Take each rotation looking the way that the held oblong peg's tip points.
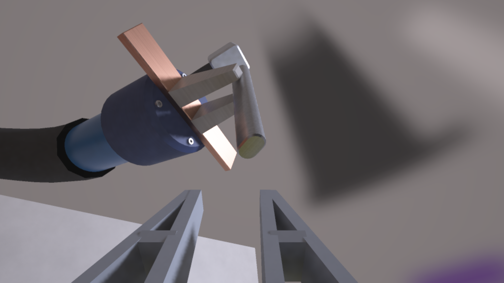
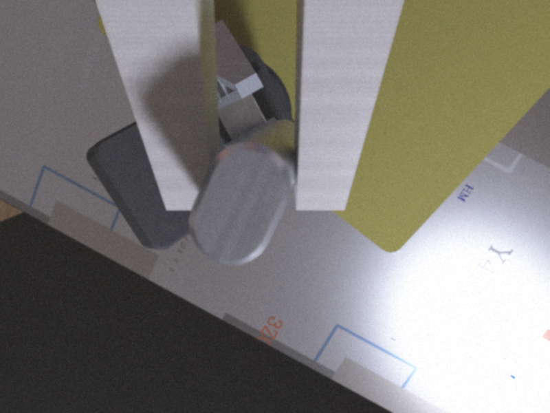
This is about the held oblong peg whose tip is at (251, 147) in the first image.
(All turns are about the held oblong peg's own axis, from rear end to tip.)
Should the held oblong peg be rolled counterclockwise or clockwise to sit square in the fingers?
counterclockwise
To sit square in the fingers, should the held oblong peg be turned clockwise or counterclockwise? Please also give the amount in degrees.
counterclockwise, 25°
